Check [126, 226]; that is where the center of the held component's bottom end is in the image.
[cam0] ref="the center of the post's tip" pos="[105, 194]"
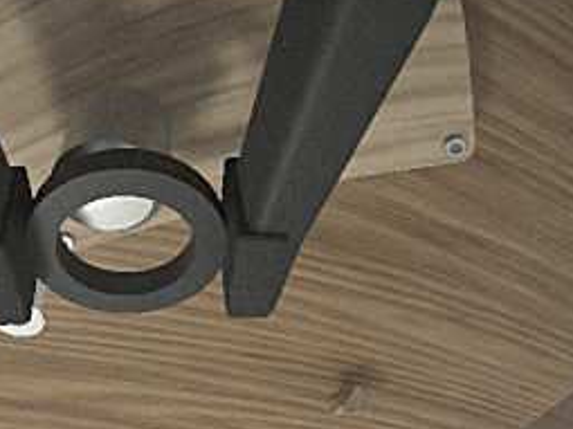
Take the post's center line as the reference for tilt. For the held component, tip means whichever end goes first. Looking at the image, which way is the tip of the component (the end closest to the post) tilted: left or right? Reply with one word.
left

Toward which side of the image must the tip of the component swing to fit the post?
Right

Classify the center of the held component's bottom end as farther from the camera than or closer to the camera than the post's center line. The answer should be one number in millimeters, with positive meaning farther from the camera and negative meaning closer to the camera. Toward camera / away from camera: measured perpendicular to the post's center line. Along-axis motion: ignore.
5.3

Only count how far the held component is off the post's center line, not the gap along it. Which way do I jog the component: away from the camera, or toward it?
toward

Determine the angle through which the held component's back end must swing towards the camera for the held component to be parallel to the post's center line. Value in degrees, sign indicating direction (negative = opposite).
1

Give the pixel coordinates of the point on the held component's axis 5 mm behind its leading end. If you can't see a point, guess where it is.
[125, 244]

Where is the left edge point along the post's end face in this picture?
[58, 187]

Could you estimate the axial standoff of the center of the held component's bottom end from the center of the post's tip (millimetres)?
1.7

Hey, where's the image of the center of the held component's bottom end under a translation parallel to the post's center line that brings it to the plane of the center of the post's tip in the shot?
[127, 221]
